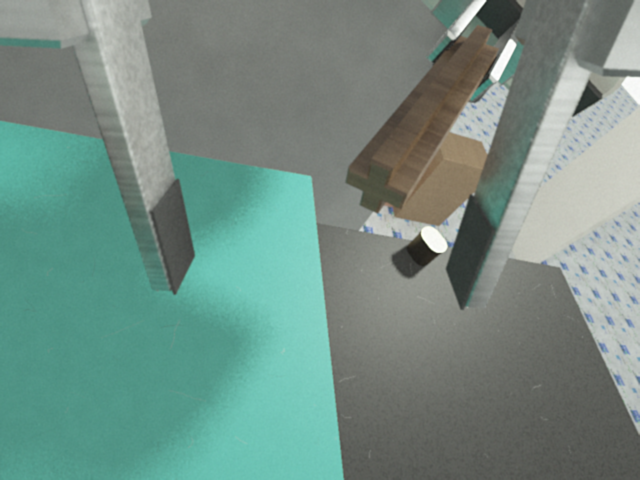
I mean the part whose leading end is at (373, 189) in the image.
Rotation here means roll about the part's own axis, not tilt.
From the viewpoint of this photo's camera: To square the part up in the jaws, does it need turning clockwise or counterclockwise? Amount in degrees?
25° clockwise

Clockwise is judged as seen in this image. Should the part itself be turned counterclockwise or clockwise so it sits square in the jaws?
clockwise

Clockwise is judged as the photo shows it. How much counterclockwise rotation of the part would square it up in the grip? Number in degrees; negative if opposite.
-25

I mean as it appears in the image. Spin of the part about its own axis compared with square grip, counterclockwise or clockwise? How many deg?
25° counterclockwise
